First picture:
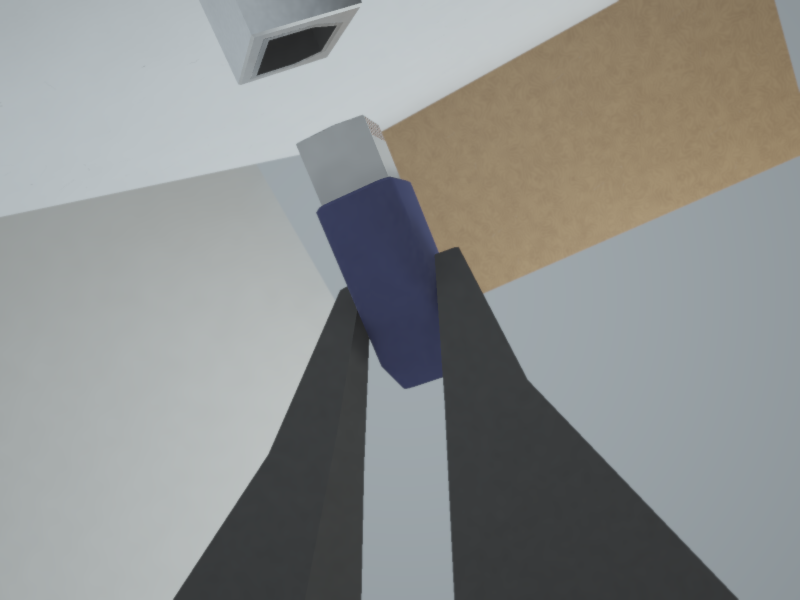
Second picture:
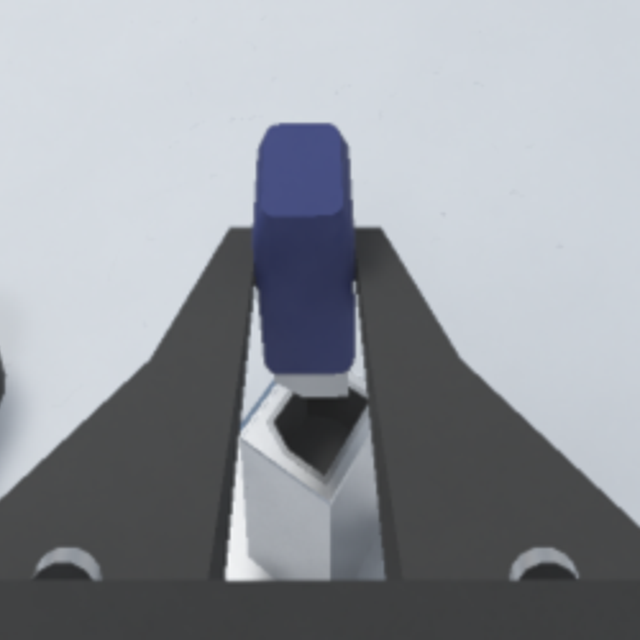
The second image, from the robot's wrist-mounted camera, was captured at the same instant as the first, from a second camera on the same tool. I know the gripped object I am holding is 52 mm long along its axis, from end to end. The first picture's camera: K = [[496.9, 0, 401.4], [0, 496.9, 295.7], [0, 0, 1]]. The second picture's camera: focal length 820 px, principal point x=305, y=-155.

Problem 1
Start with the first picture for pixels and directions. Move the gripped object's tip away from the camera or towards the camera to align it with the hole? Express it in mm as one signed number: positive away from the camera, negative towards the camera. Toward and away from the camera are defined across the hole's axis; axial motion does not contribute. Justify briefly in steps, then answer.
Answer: The first picture: tip at x=340, y=133, hole at x=296, y=48
The second picture: tip at x=310, y=351, hole at x=318, y=416
Let g be the gap along the axis, d the offset away from the first picture's camera, and s the offset to the right in the first picture
s ≈ 1.5 mm
In the first picture it looks 16.9 mm out along the axis: 0.96 g + 0.27 d = 16.9
In the second picture it looks 10.4 mm out along the axis: 0.56 g + 0.81 d + 0.2 s = 10.4
Solving: g = 17.5 mm, d = 0.4 mm
So: -0.4
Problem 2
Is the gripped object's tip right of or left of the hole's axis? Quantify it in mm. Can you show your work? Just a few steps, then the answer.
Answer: Tip at x=340, y=133, hole at x=296, y=48
Gap along the axis ≈ 17.4 mm
Pushed straight in, it lands at x=303, y=46
Its miss has a component of 7.7 px right
Scale that way ≈ 5.19 px/mm
Offset = 7.7 / 5.19 = 1.5 mm
So: Right, 1.5 mm
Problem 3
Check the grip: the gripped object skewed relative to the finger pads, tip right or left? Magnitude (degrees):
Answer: Left, 2°
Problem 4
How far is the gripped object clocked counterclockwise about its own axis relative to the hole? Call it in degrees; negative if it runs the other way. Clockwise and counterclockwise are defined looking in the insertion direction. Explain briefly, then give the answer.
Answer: Across its tip, its midline runs from x=311, y=148 to x=371, y=119
Matched to the hole, that would run from x=309, y=143 to x=370, y=124
So it's rolled about 34° counterclockwise
So: 34
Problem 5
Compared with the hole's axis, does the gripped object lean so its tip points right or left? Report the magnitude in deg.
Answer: Right, 1°
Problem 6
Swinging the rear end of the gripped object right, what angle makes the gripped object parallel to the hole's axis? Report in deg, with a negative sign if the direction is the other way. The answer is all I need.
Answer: 1
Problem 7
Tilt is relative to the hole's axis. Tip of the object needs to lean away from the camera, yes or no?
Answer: No
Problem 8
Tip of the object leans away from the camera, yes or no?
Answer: Yes
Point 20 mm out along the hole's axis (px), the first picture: x=339, y=148
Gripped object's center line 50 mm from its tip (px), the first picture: x=434, y=359
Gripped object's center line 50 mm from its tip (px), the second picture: x=302, y=172
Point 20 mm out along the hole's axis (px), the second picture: x=317, y=345
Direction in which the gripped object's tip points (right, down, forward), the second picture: [0.03, 0.88, 0.48]
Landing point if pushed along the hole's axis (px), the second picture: x=312, y=412
